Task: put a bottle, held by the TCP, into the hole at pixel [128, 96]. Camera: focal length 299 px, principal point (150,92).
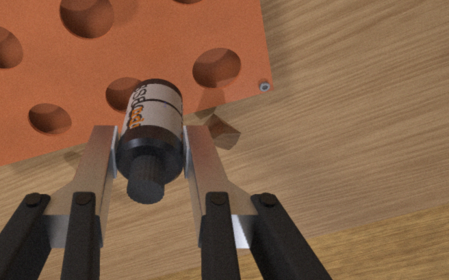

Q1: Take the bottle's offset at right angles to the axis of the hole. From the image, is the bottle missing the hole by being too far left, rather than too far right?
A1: No

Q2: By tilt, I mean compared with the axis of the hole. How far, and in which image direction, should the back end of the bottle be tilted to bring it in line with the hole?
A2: 5° to the right

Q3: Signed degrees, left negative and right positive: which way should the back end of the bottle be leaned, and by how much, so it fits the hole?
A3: +5°

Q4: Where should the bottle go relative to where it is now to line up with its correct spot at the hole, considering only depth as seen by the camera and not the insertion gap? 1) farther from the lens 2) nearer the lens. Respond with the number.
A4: 1
